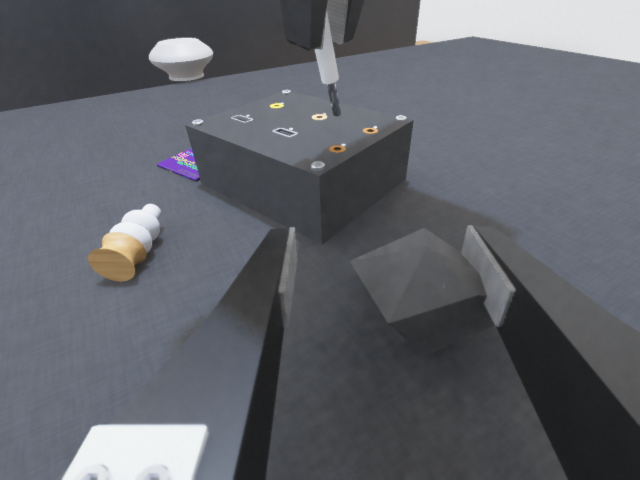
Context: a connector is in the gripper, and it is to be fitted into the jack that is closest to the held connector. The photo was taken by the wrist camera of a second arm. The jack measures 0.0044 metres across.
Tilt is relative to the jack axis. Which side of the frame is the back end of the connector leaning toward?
Left
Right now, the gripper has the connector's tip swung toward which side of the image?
Right
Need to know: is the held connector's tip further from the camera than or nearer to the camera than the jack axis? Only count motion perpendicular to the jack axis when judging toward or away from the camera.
Further
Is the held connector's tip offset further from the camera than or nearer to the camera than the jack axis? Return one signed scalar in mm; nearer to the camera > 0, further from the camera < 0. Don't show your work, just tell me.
-6.2
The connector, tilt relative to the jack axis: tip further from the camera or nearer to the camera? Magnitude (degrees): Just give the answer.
11° further
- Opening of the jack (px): (337, 148)
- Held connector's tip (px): (337, 115)
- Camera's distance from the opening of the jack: 18.3 cm
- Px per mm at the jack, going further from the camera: 0.8
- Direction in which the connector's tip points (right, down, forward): [0.21, 0.64, 0.74]
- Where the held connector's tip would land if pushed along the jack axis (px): (337, 143)
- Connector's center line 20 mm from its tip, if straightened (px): (337, 71)
